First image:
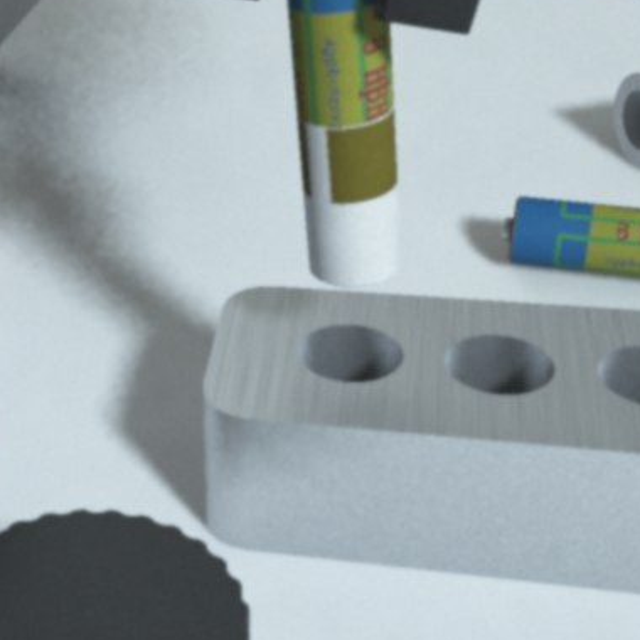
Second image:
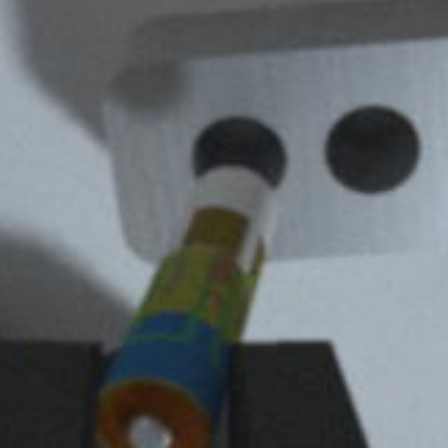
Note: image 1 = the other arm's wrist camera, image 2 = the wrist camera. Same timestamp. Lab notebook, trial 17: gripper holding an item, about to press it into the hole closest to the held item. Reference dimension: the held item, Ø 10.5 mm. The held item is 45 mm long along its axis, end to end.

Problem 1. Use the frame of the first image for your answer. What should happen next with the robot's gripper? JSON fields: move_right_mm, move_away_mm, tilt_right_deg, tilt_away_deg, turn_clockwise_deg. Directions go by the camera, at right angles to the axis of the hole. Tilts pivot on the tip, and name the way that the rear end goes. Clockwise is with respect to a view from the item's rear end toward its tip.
{"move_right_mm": 0.0, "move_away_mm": 0.2, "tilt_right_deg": 6, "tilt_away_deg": -1, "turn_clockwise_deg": 0}
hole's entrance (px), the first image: x=350, y=352
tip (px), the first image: x=355, y=266
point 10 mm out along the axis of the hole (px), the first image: x=354, y=282
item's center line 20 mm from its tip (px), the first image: x=344, y=108
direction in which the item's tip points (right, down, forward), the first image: [0.18, 0.85, 0.50]
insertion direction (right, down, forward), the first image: [0.08, 0.83, 0.55]
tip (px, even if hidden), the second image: x=233, y=205
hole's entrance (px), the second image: x=238, y=161
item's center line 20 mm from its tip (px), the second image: x=203, y=290
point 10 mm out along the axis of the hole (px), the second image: x=235, y=195
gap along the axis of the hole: 12.4 mm
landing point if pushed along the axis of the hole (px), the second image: x=238, y=162
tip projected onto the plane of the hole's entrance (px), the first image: x=349, y=353
